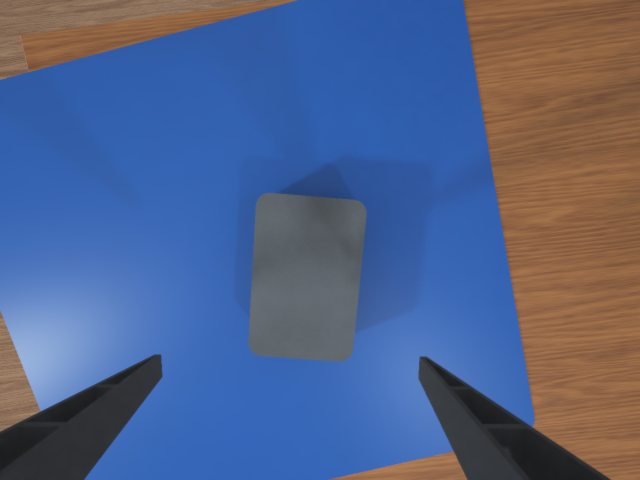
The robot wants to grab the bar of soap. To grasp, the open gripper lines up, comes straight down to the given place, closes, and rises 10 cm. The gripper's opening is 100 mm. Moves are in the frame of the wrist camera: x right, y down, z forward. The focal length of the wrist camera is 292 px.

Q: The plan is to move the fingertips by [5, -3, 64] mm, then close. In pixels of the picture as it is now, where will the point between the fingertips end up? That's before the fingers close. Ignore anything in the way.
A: [310, 316]

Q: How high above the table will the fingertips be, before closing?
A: 13 mm

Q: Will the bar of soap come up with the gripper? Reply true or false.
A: true
